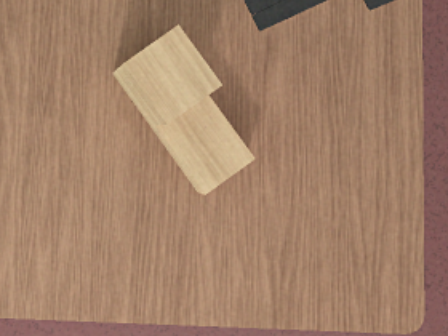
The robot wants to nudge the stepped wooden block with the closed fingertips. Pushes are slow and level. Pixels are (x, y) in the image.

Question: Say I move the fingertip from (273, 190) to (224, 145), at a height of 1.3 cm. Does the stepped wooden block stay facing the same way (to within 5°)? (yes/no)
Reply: yes
